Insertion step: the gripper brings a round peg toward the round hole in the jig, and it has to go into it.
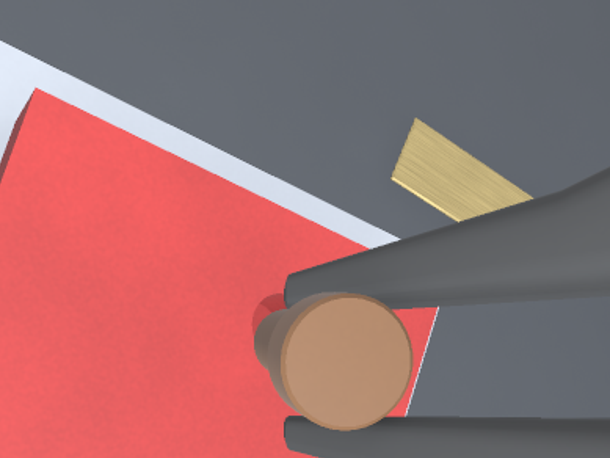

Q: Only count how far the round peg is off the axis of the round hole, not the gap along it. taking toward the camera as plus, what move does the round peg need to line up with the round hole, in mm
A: -5.0 mm
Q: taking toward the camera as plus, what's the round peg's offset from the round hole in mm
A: +5.0 mm
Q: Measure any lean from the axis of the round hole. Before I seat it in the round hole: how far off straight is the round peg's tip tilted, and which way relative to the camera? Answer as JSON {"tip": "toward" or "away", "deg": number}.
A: {"tip": "away", "deg": 14}
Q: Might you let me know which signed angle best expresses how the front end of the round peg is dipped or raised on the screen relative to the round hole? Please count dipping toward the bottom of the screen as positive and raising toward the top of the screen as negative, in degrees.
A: -5°
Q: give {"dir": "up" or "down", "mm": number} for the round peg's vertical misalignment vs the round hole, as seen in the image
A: {"dir": "down", "mm": 2.7}
